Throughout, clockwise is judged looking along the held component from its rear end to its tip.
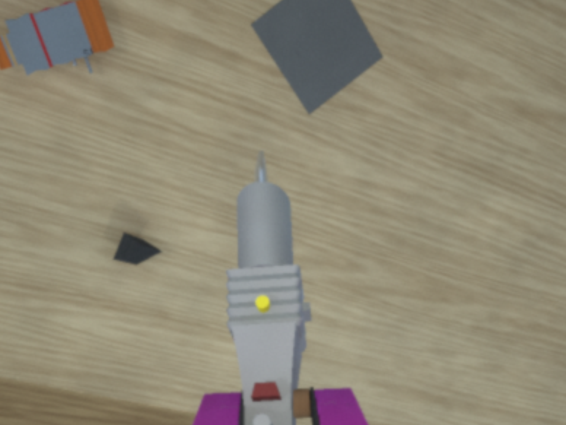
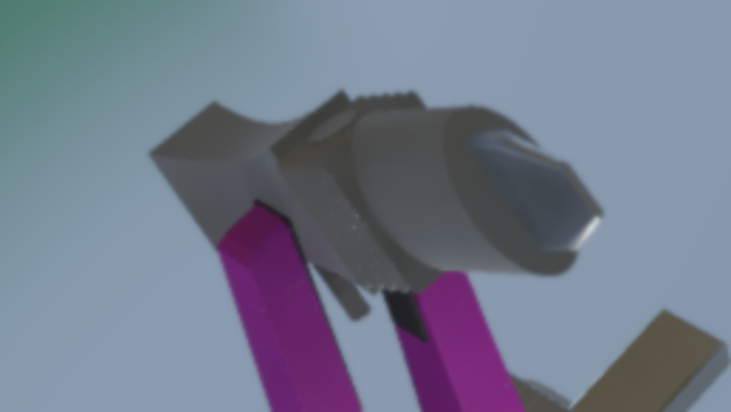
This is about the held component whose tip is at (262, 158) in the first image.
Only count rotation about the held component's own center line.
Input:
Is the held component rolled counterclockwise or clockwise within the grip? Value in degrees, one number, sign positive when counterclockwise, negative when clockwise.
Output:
+4
